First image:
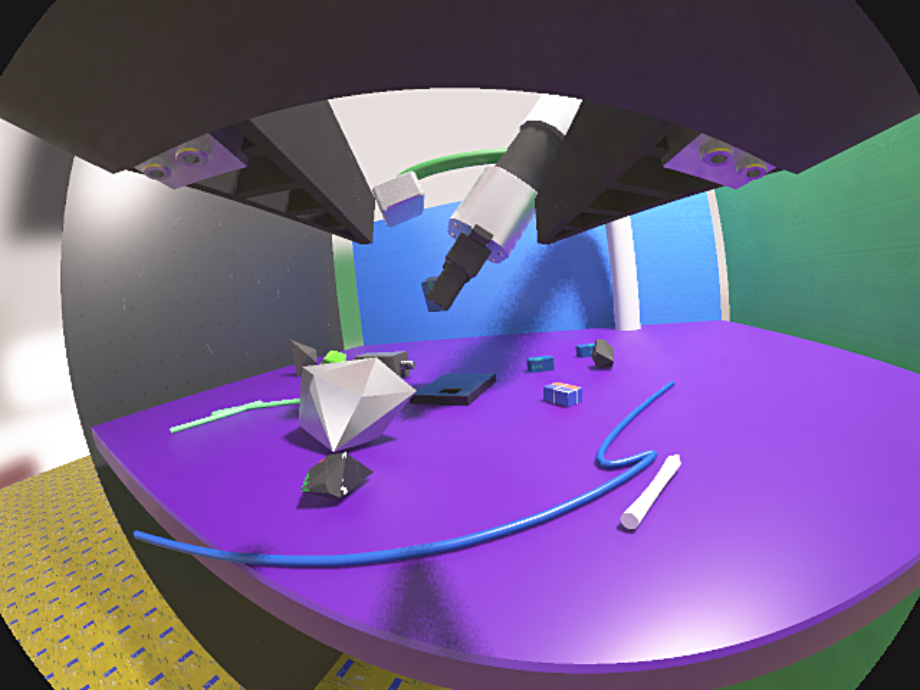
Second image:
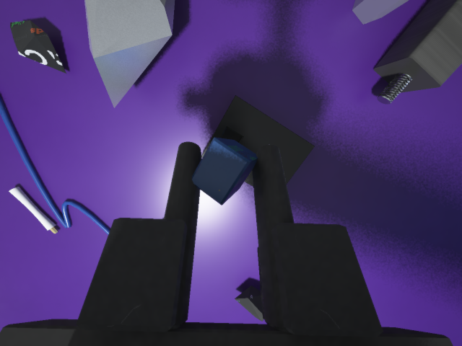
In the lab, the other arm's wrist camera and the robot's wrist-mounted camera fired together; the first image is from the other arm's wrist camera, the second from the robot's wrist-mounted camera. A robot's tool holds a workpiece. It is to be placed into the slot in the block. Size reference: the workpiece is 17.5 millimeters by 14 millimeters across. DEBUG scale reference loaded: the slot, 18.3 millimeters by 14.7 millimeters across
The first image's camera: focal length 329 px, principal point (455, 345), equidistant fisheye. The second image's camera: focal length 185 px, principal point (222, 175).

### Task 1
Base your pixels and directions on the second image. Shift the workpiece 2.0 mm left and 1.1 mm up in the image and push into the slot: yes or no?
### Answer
No. Tilt the workpiece's back end 17.7° right and 8.3° down in the image, pivoting on its tip. Then make that move, and guide it straight in.

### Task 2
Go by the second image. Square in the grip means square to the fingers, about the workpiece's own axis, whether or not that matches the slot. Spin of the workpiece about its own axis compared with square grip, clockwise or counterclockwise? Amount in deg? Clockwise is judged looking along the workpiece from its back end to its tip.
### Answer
clockwise, 29.8°

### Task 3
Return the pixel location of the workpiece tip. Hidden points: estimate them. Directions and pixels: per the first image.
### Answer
(441, 308)

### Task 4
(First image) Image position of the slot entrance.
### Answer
(449, 390)

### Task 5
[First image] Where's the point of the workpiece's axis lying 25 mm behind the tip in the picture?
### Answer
(434, 281)

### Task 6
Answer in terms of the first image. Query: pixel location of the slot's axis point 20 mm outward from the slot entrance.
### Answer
(446, 368)

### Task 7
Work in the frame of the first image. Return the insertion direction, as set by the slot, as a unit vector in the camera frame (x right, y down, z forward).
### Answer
[0.11, 0.99, 0.13]

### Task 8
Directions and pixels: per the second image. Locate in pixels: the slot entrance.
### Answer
(228, 142)

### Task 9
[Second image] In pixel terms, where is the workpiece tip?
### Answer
(237, 164)

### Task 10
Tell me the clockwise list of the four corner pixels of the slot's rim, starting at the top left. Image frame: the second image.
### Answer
(226, 127), (242, 137), (230, 156), (215, 147)

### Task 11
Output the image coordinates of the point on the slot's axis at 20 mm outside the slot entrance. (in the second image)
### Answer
(229, 145)

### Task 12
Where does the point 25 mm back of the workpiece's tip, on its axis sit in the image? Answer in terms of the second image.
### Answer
(219, 171)

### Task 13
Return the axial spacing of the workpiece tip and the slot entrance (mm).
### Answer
71.3 mm

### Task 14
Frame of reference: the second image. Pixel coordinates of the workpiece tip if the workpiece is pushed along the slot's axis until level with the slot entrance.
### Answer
(231, 143)

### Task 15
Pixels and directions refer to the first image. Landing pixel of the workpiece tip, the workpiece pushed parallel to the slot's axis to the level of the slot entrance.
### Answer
(450, 389)

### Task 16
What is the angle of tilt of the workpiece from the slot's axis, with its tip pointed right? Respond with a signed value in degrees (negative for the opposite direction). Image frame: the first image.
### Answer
7.1

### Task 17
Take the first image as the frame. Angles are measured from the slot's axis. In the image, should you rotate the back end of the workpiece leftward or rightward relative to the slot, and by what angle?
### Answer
Rightward, 7.1°

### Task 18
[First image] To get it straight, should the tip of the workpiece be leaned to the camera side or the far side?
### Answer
Lean it 18.4° to the camera side.
